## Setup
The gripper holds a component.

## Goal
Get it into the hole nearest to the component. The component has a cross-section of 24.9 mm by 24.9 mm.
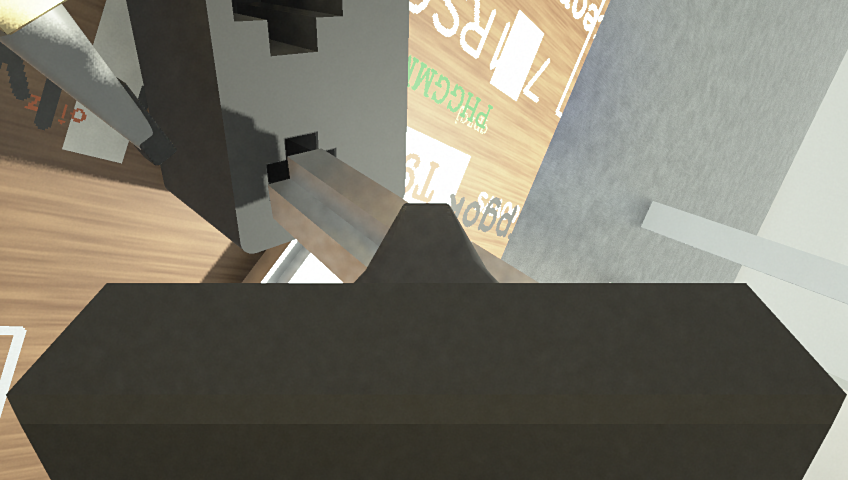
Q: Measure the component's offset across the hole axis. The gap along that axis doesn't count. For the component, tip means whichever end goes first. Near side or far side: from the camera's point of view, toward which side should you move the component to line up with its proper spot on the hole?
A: Far side
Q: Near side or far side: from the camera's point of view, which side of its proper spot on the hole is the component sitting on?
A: Near side
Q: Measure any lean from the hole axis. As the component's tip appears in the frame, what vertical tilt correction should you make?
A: Tip tilted down
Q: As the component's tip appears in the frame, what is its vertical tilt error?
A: Tip tilted up
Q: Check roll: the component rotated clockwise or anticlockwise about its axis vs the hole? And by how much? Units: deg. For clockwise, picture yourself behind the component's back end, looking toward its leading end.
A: anticlockwise, 3°
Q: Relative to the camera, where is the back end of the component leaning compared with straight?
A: Toward the camera
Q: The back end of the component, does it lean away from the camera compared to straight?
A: No
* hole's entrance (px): (303, 173)
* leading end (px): (308, 190)
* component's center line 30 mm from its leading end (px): (360, 229)
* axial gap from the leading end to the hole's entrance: 0.015 m
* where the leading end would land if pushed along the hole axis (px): (284, 176)
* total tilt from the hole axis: 6°
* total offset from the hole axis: 0.007 m
